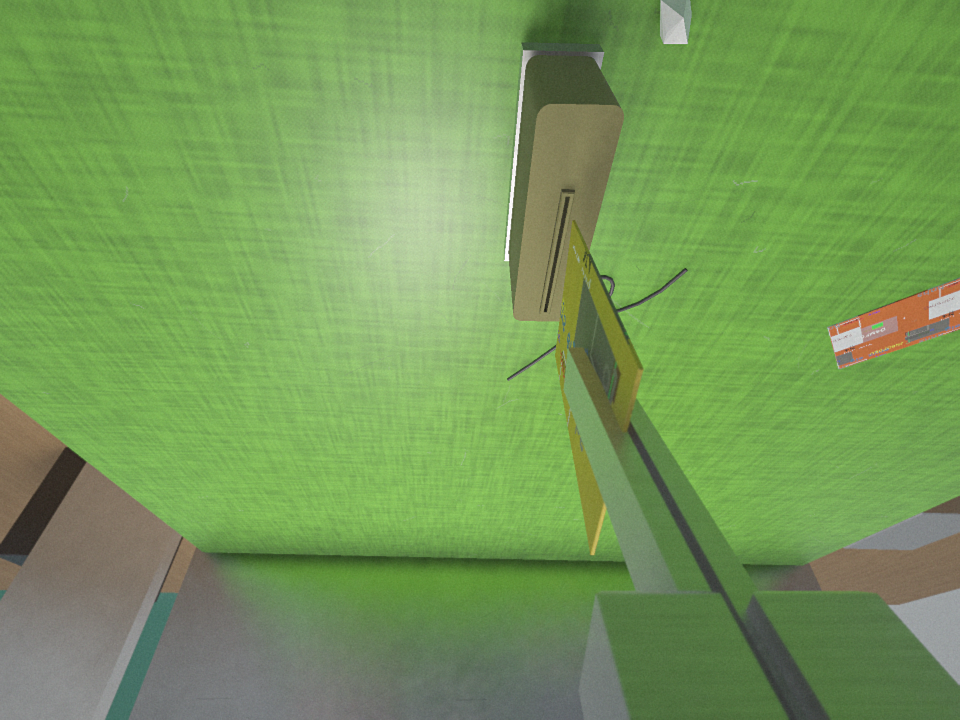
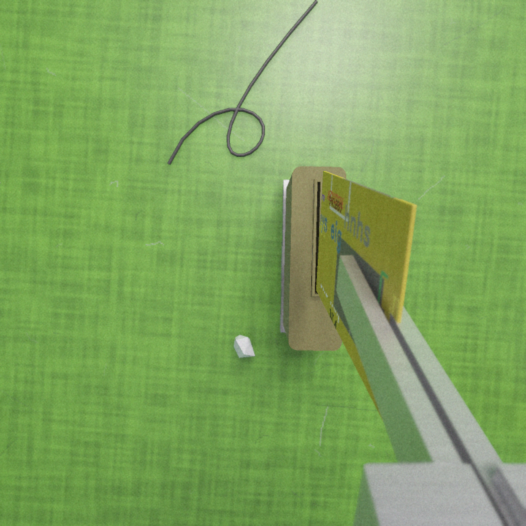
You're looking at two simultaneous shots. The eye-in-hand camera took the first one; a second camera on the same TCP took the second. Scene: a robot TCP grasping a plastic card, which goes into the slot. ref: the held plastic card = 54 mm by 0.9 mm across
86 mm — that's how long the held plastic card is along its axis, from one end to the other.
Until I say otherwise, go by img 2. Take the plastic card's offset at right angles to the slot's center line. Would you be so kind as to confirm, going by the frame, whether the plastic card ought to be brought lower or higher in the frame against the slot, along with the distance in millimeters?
Lower, 1.6 mm
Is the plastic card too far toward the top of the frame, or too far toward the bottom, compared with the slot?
Too far toward the top
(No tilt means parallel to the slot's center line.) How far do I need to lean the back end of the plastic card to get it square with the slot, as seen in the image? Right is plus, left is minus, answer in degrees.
-3°
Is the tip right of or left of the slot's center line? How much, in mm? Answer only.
1.4 mm left
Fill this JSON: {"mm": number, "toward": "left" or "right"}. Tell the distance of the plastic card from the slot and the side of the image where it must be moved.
{"mm": 1.4, "toward": "right"}
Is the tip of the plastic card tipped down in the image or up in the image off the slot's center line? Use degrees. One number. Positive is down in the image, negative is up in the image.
-16
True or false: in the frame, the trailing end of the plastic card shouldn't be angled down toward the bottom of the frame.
True
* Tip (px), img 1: (564, 293)
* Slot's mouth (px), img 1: (555, 261)
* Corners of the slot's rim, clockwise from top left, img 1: (565, 199), (569, 199), (547, 310), (544, 310)
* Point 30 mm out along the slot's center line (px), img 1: (565, 315)
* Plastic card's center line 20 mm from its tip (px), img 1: (571, 320)
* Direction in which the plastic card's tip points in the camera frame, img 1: [0.05, -0.55, 0.84]
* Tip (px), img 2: (320, 233)
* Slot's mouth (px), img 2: (317, 238)
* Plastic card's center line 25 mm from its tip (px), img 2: (333, 249)
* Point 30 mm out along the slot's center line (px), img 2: (328, 236)
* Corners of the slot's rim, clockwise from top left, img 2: (317, 183), (320, 183), (317, 292), (314, 292)
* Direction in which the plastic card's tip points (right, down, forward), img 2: [-0.05, -0.31, 0.95]
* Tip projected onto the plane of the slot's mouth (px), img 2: (314, 234)
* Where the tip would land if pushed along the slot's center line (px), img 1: (558, 264)
